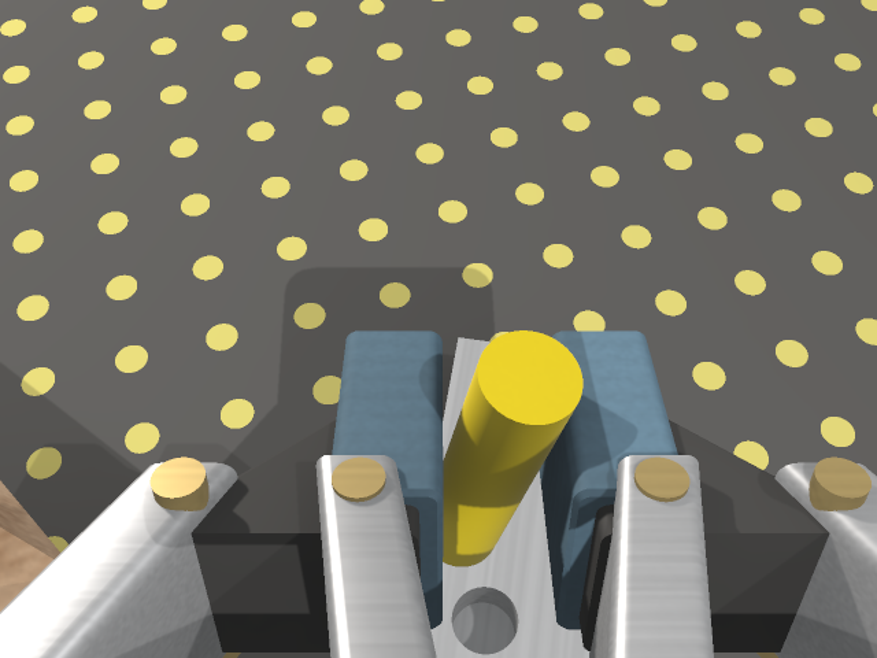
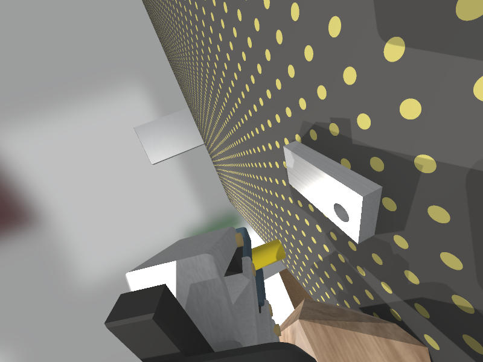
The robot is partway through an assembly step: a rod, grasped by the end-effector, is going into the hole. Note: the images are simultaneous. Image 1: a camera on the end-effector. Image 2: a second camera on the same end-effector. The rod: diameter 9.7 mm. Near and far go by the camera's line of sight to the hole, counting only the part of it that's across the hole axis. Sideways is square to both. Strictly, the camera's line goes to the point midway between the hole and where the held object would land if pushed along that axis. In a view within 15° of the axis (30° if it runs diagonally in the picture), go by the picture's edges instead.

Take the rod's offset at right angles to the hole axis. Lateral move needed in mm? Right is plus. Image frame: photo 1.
5 mm

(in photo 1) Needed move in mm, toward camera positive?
1 mm

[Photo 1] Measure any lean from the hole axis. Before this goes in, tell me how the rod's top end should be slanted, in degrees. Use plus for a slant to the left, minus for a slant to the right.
+8°
